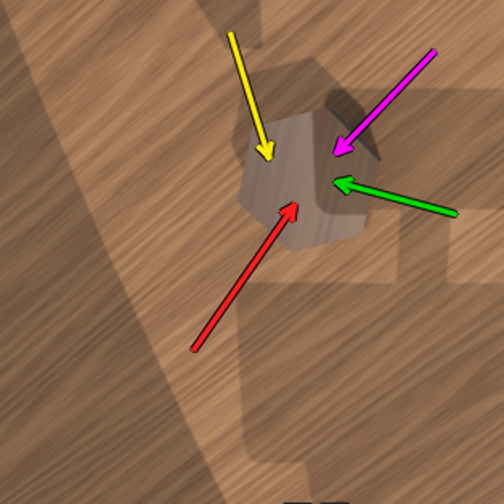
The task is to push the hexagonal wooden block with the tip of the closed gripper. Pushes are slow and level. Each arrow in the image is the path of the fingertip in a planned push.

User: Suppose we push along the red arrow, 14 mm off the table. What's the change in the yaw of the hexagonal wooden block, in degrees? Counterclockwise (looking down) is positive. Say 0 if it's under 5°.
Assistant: 0

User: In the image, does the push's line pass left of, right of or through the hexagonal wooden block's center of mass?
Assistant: Through it

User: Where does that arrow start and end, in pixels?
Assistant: From (194, 349) to (294, 205)
